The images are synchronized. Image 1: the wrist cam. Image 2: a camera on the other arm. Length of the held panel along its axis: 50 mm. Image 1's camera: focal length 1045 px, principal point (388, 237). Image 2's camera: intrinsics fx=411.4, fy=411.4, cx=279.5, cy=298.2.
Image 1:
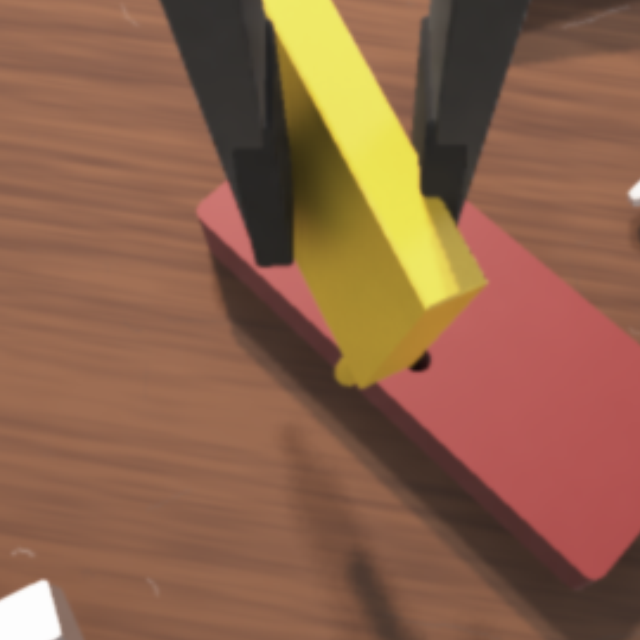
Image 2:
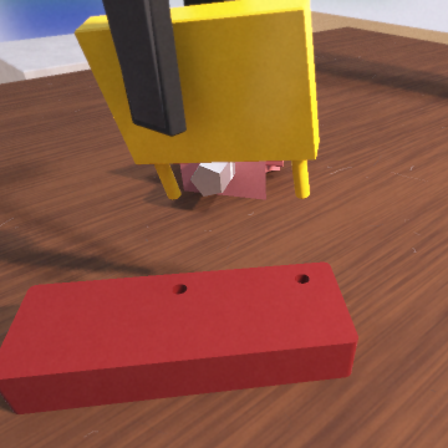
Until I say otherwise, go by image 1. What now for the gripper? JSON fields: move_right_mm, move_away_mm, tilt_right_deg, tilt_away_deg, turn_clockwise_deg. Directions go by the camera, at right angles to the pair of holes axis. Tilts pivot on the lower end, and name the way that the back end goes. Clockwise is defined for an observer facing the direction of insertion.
{"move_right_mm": 8.0, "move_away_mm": 5.8, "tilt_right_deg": -13, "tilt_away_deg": 2, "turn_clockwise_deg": -18}
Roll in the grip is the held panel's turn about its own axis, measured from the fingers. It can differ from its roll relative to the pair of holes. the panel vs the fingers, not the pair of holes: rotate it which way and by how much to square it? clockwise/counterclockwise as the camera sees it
clockwise, 26°
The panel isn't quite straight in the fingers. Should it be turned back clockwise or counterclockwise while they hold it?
It should be turned back clockwise, 26 degrees.
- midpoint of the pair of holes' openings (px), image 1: (338, 287)
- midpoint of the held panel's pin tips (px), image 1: (290, 262)
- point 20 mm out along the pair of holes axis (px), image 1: (335, 245)
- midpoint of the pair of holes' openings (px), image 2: (241, 283)
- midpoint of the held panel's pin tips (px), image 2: (236, 196)
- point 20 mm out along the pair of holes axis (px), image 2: (238, 234)
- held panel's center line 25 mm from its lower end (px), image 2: (216, 120)
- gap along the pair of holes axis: 27.9 mm
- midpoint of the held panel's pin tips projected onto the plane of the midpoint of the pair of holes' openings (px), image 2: (241, 266)
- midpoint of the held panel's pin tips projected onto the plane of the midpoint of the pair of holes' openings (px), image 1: (299, 319)
